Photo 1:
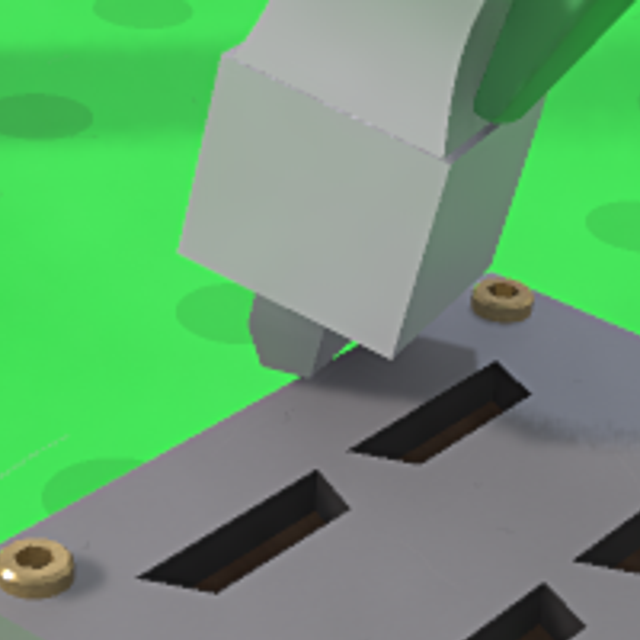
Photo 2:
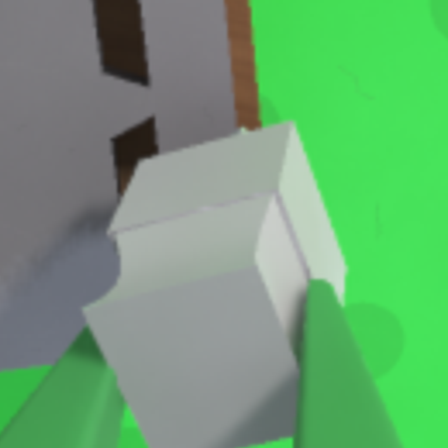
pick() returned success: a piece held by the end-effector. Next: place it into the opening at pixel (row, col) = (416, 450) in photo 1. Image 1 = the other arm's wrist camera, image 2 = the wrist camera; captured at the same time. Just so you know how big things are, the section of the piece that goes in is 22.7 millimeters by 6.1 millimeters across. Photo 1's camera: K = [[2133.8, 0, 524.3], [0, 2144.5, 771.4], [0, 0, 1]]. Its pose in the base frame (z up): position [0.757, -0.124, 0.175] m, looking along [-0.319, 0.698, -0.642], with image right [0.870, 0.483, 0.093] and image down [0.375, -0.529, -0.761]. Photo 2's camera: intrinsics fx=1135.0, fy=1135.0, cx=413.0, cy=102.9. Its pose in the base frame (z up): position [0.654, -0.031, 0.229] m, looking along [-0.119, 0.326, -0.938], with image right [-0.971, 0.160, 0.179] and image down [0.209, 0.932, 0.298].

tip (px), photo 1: [317, 345]
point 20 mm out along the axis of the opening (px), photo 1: [467, 215]
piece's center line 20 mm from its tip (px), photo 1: [369, 156]
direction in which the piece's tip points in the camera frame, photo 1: [-0.30, 0.72, 0.63]
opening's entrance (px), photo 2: [140, 192]
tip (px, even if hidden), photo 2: [253, 182]
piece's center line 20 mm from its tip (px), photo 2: [235, 255]
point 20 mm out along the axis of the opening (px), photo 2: [133, 250]
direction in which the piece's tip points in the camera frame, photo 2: [-0.01, -0.41, 0.91]
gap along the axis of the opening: 0.9 mm
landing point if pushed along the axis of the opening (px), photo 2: [253, 180]
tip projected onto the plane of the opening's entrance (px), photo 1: [316, 354]
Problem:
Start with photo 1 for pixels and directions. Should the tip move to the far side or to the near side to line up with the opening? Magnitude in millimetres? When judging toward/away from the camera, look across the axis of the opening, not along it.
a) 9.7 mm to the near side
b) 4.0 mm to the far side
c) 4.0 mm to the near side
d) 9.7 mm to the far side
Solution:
a
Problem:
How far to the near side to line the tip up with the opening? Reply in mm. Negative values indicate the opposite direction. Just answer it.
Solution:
9.7
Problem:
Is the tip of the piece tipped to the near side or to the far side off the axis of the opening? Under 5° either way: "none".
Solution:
none
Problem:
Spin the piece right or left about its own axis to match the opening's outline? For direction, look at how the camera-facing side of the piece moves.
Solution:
left
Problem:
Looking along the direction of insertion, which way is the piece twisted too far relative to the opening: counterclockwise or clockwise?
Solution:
counterclockwise
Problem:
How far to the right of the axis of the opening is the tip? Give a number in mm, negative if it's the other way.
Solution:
-12.9
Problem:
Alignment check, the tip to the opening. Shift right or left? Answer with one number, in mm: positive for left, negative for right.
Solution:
-12.9
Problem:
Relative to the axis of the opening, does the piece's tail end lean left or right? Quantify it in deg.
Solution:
right, 12°
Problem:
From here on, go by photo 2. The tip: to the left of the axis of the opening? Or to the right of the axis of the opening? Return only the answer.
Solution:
right
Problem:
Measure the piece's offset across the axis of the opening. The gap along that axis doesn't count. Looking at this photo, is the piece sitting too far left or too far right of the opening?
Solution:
It's sitting too far right.
